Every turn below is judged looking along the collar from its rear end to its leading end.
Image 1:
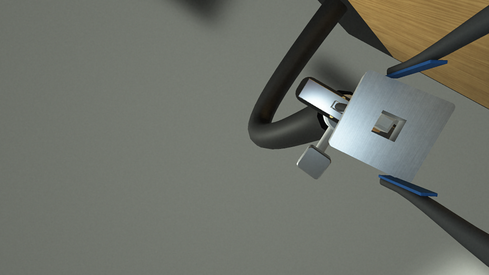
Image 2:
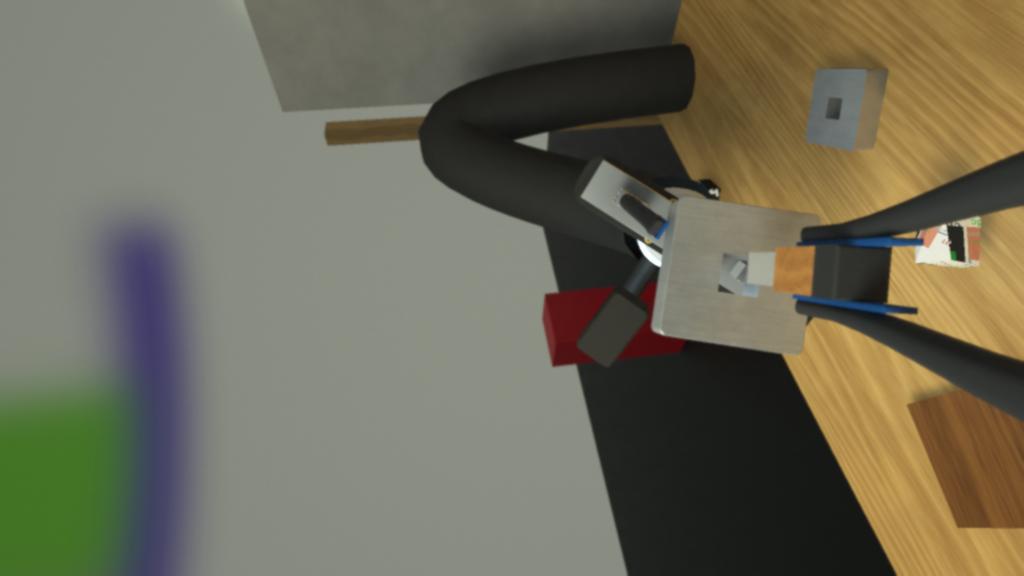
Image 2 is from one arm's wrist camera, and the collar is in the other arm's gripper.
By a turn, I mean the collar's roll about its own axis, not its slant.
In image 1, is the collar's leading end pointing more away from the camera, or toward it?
away
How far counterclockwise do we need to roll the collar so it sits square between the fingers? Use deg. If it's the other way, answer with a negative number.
24
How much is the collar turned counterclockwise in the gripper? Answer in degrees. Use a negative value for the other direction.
-24
